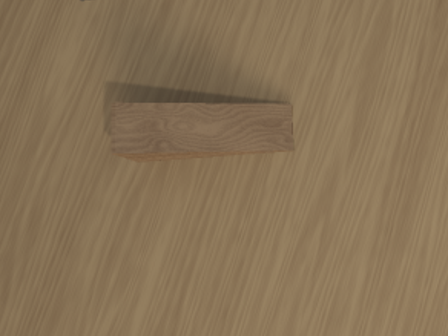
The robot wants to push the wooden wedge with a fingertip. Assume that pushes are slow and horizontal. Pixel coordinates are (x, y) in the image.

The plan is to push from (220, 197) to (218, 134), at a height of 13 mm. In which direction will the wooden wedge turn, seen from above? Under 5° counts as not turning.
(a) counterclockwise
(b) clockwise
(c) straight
a
